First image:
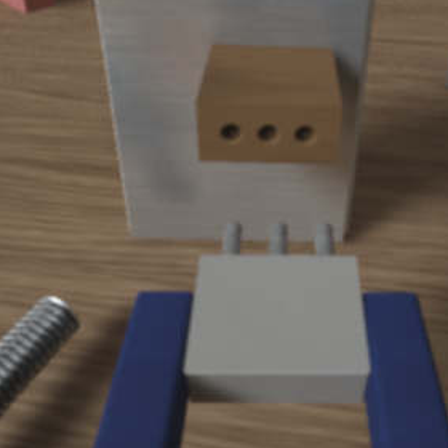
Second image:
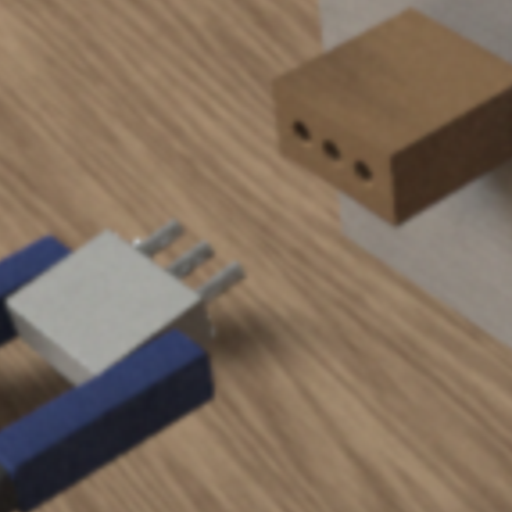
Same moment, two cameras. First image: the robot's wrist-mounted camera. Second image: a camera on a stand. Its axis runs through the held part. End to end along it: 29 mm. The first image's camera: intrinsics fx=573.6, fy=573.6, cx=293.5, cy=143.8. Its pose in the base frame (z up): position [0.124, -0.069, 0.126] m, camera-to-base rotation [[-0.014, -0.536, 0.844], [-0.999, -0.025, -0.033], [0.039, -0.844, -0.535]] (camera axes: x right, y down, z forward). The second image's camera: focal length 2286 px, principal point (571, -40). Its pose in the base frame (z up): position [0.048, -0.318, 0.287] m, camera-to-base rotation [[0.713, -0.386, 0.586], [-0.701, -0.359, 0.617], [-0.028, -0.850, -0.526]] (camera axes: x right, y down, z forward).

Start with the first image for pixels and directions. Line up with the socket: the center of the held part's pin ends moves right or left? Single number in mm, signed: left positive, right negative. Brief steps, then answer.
Leading end at (278, 228), socket at (268, 134)
Gap along the axis ≈ 27.6 mm
Pushed straight in, it lands at (279, 144)
Its miss has a component of 11.3 px right
Scale that way ≈ 4.6 px/mm
Offset = 11.3 / 4.6 = 2.5 mm
So: 2.5

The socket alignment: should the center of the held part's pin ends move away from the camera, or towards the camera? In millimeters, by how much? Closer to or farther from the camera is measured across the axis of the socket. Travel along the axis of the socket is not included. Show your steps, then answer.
The first image: leading end at (278, 228), socket at (268, 134)
The second image: leading end at (208, 248), socket at (332, 153)
Let g be the gap along the axis, d the offset away from the first image's camera, and s the offset to the right in the first image
s ≈ 2.4 mm
In the first image it looks 16.5 mm out along the axis: 0.52 g + 0.85 d - 0.02 s = 16.5
In the second image it looks 24.3 mm out along the axis: 0.88 g + 0.32 d - 0.35 s = 24.3
Solving: g = 27.6 mm, d = 2.6 mm
So: 2.6 mm towards

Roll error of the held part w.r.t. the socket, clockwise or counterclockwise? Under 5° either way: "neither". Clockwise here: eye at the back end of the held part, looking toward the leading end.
neither

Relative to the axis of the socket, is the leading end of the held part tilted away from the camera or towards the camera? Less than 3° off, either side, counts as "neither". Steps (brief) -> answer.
Leading end at (278, 228)
20 mm back along its center line: (277, 328)
If it were straight, that would be at (277, 316)
The difference has a component of 12.7 px away from the camera
At about 4.52 px/mm, that's 12.7 / 4.52 = 2.8 mm
Its back end leans asin(2.8 / 20) = 8° that way, so its leading end points towards the camera
So: towards

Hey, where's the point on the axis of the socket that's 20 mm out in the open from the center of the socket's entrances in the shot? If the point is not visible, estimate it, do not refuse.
(266, 190)

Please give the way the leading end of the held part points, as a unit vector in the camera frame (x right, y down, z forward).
[-0.01, -0.65, 0.76]

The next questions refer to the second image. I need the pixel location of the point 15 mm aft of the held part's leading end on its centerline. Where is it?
(133, 302)

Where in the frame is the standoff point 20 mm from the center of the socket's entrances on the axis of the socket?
(236, 207)

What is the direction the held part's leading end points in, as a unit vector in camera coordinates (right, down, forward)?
[0.70, -0.50, 0.51]

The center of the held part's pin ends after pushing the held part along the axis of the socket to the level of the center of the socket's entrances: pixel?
(342, 171)
